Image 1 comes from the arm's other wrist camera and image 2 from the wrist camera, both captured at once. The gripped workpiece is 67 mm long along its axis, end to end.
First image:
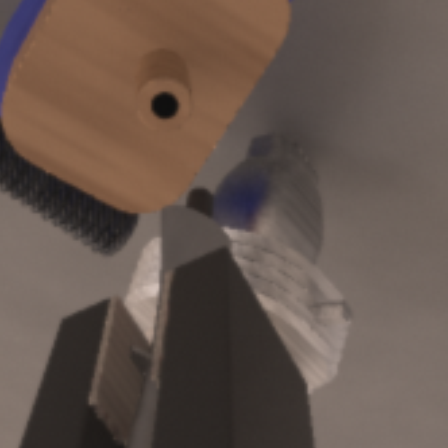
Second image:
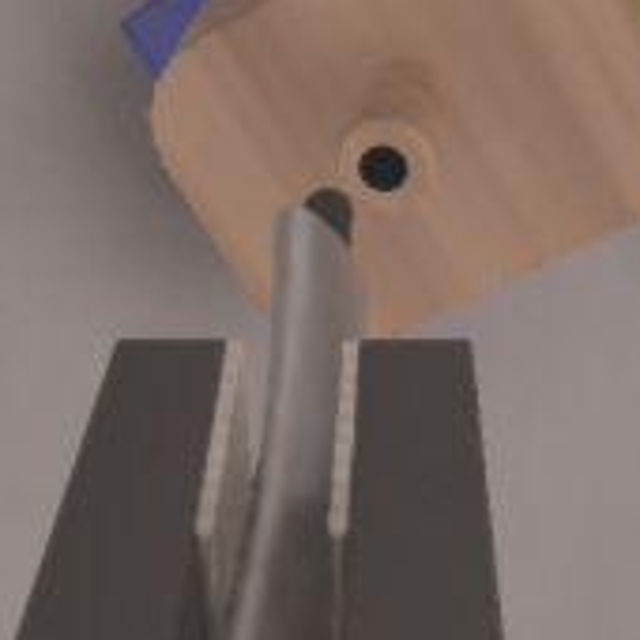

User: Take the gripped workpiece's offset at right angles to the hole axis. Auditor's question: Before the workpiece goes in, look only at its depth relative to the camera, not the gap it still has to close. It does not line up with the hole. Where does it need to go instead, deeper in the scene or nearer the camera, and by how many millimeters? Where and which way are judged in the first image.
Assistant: Nearer the camera, 6.1 mm
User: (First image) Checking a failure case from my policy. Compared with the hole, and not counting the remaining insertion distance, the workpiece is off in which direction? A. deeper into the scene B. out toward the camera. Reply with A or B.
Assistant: A
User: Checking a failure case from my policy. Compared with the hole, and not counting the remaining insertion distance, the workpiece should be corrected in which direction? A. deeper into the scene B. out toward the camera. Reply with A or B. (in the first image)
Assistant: B
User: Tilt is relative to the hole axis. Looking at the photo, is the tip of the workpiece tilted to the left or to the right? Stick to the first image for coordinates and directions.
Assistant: To the right.
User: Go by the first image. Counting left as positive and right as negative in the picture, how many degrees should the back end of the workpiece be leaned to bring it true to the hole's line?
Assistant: -6.0°
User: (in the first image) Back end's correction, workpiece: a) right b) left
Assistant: a
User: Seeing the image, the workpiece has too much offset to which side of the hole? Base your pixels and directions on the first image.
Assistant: The right
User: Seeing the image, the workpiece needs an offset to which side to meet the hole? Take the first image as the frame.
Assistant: The left
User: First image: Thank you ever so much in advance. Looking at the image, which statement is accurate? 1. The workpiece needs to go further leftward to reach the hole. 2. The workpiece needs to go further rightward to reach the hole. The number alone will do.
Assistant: 1
